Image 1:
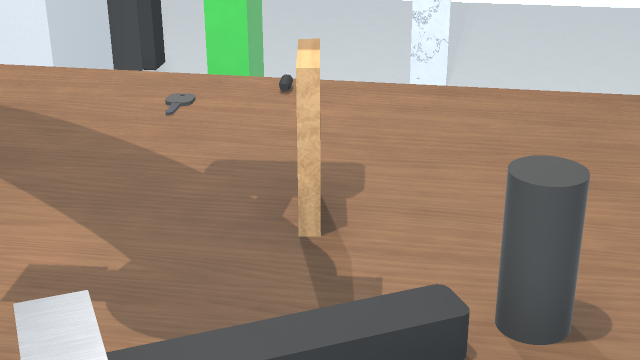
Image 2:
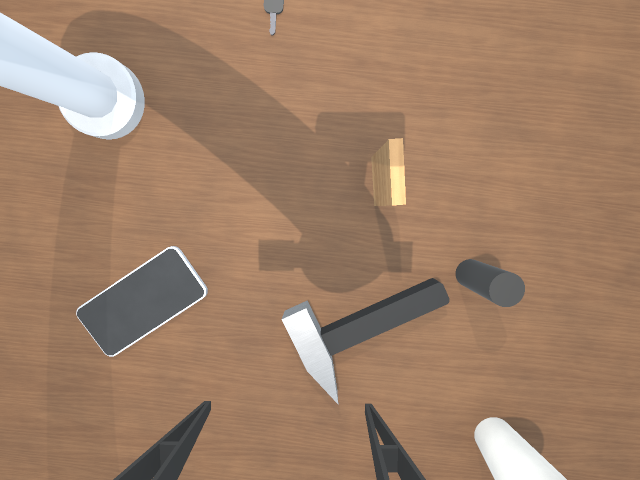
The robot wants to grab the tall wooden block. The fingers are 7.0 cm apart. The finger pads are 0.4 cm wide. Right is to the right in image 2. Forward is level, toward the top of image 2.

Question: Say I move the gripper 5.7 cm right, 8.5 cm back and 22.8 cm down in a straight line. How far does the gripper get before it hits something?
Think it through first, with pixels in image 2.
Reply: Path of the gripper's tip: [287, 406] to [357, 353]
Height above the table: 24.7 cm to 1.9 cm
After 23.6 cm, a finger hits the hammer at [323, 352].
Answer: About 23.6 cm
